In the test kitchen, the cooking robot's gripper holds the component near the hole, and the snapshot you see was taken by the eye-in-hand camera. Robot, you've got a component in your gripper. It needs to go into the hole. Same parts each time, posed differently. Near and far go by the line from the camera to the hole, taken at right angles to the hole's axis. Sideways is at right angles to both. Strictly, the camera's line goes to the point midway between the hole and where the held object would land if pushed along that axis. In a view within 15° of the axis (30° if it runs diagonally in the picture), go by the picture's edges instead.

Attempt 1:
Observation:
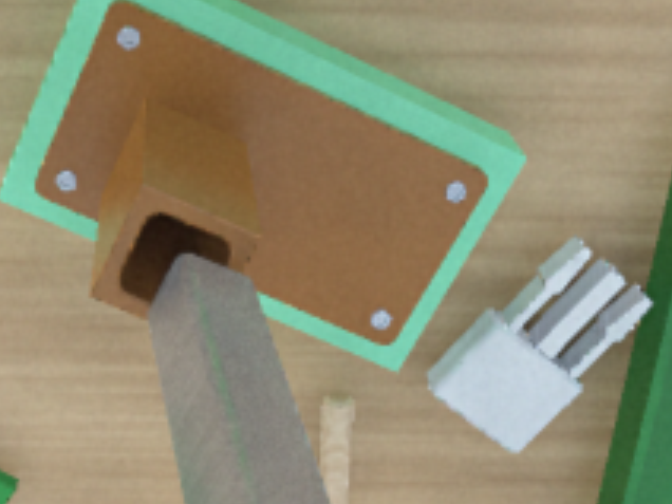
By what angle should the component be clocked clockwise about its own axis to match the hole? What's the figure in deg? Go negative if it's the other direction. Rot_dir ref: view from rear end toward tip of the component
-1
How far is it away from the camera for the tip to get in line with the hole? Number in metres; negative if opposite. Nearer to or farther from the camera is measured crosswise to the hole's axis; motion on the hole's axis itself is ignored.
-0.0041
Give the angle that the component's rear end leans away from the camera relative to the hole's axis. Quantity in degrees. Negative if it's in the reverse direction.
5
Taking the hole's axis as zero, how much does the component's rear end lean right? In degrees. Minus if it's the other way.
6
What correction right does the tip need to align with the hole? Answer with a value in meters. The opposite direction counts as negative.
-0.0039
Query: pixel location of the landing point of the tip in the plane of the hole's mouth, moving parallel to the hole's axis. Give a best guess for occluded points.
(199, 290)

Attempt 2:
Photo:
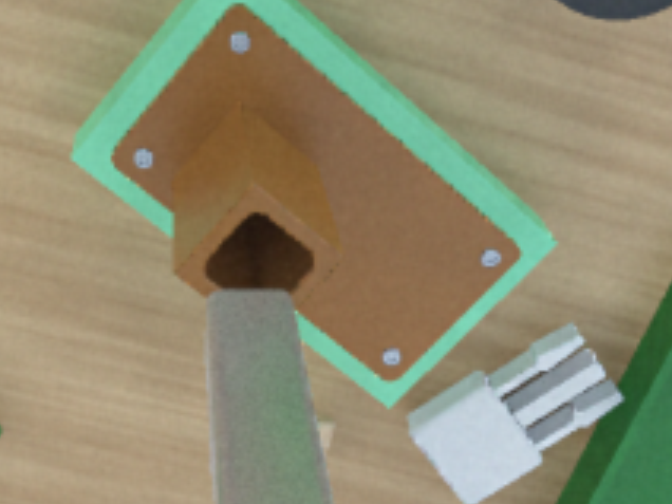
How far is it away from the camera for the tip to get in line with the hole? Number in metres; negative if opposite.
-0.0035
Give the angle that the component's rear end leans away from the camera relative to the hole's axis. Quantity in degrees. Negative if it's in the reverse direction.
0
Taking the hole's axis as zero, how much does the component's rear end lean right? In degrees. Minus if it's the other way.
0
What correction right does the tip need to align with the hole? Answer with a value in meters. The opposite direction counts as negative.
0.0033
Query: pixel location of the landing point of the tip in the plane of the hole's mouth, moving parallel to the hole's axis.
(243, 288)

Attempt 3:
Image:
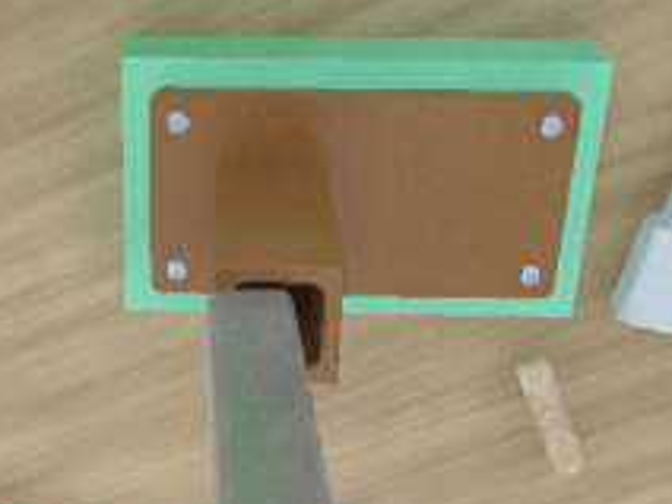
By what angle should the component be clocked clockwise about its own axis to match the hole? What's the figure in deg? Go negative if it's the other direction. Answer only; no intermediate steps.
0
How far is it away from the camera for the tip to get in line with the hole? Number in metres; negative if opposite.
0.0005
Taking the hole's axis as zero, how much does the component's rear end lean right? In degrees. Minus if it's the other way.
2
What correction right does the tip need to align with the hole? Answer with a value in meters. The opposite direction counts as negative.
0.0046
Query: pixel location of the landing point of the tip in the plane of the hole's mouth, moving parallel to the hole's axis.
(248, 325)

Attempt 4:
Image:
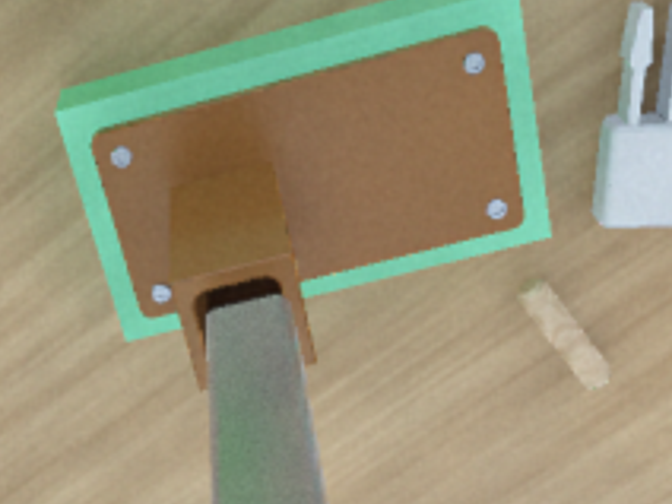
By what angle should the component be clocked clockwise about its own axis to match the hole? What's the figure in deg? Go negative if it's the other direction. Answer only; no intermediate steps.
-1
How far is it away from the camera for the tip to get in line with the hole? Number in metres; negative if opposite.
0.0015
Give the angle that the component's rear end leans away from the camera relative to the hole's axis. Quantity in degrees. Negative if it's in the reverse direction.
-1
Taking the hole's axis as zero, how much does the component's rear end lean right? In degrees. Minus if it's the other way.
0
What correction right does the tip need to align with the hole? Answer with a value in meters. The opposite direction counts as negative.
-0.0013
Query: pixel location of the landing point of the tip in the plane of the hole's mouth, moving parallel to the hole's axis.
(251, 315)

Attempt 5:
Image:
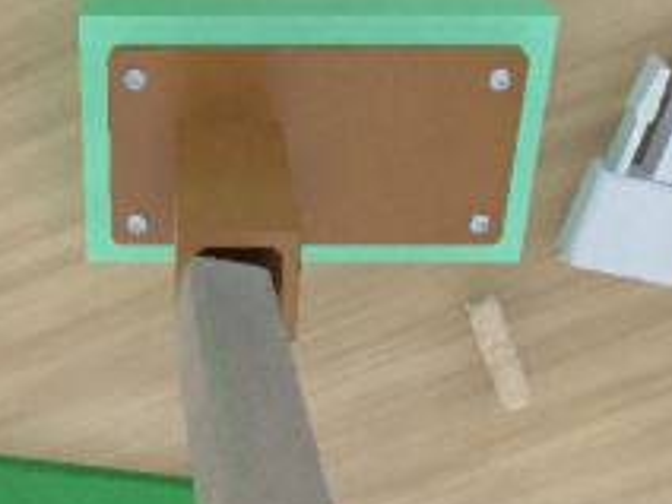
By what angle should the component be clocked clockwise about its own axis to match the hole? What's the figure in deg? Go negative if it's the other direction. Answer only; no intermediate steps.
-12
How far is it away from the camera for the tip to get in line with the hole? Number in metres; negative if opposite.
0.0046
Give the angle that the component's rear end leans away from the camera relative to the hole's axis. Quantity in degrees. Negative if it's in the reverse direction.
0
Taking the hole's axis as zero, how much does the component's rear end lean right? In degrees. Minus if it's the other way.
3
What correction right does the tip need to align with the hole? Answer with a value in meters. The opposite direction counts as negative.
0.0029
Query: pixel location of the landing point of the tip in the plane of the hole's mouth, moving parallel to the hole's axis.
(218, 266)

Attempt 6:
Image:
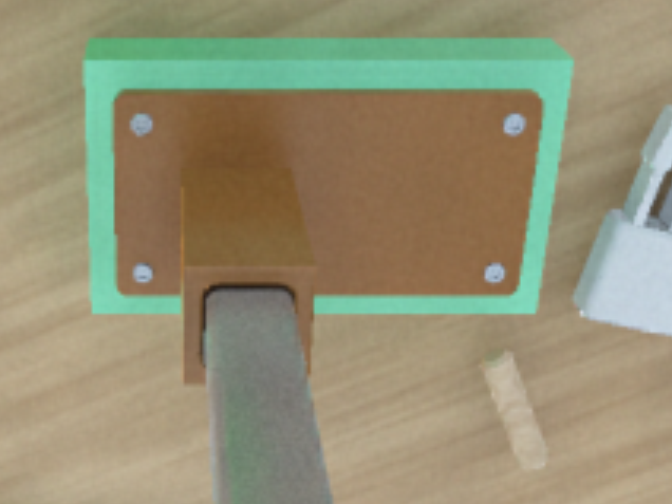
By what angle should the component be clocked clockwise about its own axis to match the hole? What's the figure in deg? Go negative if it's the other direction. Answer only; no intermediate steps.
0
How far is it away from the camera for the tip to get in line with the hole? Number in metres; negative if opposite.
0.0000
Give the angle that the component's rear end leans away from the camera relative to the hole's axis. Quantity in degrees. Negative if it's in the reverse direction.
0
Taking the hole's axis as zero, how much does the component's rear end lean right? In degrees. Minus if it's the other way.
0
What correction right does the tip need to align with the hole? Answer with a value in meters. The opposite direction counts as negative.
0.0000
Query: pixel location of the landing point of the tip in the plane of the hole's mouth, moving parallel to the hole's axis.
(248, 328)

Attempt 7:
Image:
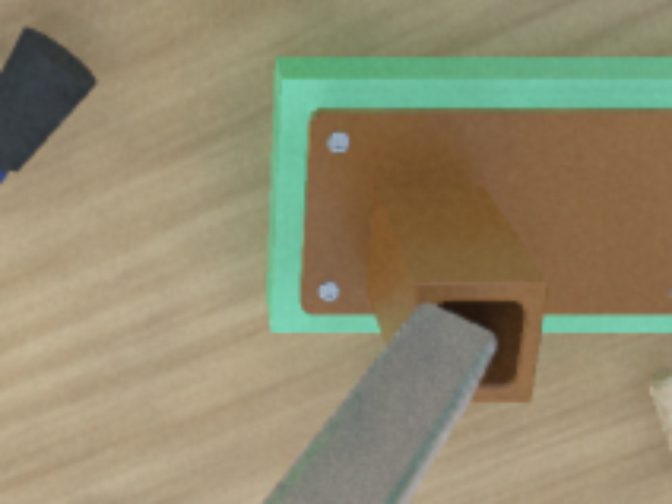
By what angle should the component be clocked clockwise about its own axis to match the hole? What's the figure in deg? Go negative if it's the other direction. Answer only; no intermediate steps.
-17
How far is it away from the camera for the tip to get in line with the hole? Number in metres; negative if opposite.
0.0034
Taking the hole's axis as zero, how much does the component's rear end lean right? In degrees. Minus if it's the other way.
-22
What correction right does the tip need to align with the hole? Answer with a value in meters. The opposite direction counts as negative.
0.0051
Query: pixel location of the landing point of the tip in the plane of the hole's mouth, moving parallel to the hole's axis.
(438, 341)

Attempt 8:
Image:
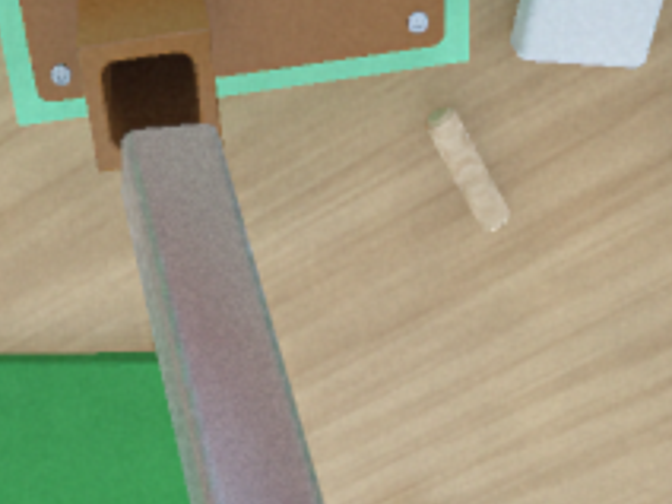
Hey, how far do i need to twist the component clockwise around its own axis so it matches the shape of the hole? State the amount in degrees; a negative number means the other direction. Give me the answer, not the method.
-8
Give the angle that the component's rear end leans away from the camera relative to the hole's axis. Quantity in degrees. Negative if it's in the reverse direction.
21
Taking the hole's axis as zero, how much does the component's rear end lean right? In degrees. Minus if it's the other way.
6
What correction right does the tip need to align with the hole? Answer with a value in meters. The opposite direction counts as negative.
-0.0016
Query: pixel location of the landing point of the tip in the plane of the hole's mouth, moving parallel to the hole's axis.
(162, 102)
